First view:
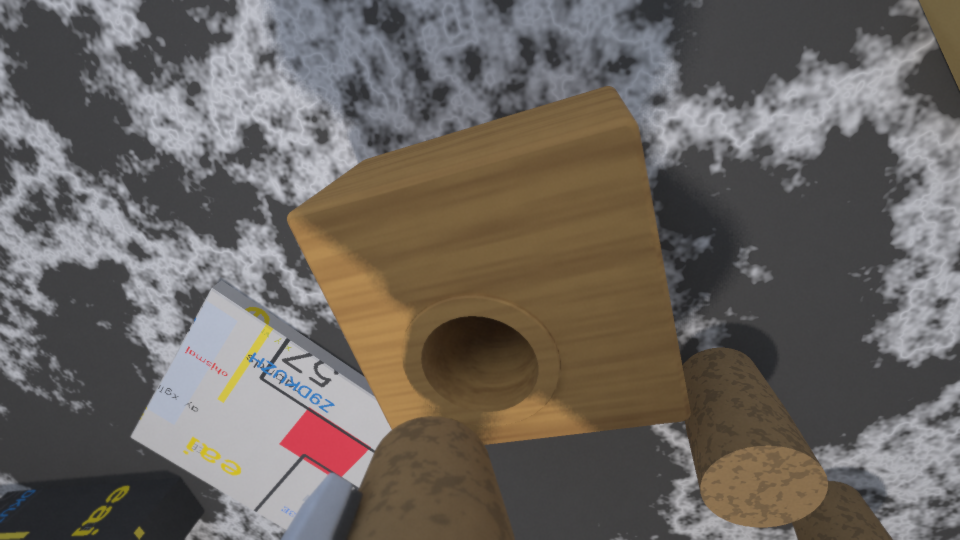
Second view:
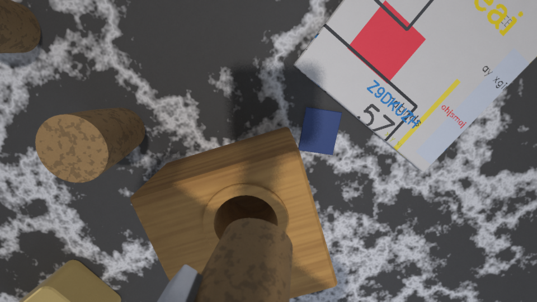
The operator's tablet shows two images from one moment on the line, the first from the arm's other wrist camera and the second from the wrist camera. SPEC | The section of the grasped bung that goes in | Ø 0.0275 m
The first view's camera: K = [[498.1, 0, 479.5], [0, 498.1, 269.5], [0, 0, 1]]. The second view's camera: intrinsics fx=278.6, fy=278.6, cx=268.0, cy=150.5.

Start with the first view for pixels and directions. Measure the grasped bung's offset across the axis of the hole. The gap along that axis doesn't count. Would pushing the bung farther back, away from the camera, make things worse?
Yes
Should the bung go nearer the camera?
Yes
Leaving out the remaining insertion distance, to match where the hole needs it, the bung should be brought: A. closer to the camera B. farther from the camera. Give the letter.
A
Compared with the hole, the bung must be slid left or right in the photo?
Right
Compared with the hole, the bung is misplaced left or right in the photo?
Left
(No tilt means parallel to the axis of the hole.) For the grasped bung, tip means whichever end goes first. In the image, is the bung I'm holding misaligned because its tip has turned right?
No
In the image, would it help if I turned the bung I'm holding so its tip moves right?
Yes
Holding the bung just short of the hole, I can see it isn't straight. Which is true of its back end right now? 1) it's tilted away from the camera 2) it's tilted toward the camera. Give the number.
2
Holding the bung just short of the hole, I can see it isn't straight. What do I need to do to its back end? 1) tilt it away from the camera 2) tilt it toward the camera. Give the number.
1
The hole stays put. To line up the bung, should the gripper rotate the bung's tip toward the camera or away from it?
Rotate the tip 20° toward the camera.
